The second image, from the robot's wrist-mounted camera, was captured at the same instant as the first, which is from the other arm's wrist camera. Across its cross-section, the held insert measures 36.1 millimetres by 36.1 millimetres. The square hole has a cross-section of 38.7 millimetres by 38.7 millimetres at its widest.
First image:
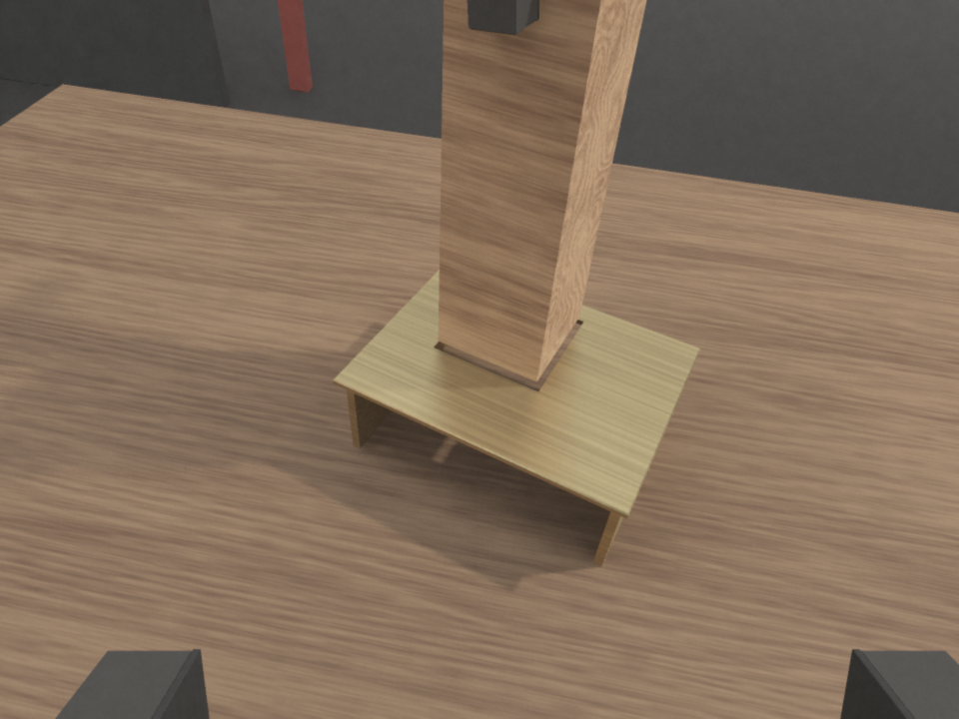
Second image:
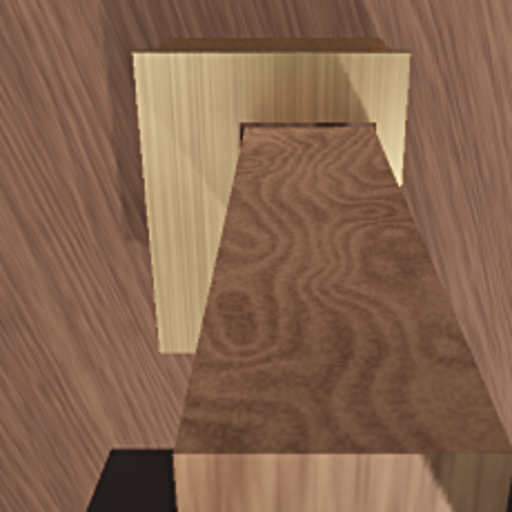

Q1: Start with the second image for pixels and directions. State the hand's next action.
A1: It's lined up and straight, so guide it straight in.
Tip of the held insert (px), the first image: [510, 328]
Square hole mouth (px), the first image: [510, 334]
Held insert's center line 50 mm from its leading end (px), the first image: [525, 201]
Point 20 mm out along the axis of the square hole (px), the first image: [516, 288]
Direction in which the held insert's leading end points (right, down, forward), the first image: [-0.05, 0.70, 0.71]
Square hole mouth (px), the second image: [307, 185]
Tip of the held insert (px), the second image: [308, 187]
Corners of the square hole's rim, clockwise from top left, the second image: [239, 122], [376, 122], [370, 244], [242, 244]
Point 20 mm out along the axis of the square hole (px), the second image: [309, 214]
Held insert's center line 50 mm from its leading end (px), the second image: [315, 274]
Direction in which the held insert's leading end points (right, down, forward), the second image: [0.00, -0.36, 0.93]
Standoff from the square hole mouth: 2.1 mm
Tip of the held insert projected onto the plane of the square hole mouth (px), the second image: [308, 184]
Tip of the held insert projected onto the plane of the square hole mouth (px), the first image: [510, 333]

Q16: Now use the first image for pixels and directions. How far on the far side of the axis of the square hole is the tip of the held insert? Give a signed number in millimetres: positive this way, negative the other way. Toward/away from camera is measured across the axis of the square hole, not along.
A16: 0.6

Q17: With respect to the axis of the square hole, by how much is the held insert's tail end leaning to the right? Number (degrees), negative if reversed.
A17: 0

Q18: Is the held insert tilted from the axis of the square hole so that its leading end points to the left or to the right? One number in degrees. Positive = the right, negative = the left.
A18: 0
